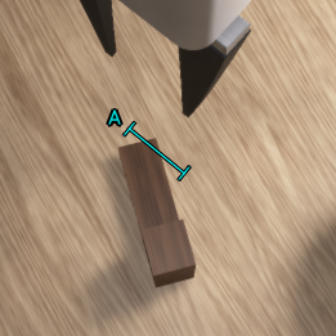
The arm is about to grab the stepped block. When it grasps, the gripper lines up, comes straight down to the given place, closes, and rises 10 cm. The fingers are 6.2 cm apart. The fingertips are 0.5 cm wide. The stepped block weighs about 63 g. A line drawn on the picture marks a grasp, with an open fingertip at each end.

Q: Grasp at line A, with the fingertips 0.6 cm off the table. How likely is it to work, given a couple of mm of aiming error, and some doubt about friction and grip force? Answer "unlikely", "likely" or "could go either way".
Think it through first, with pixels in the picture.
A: Open fingertips: (129, 128) and (184, 173)
Way in: clear.
The fingers overlap it by 1.0 cm from their tips.
They meet a corner or a slope.
That's too steep for friction to hold.
Answer: unlikely
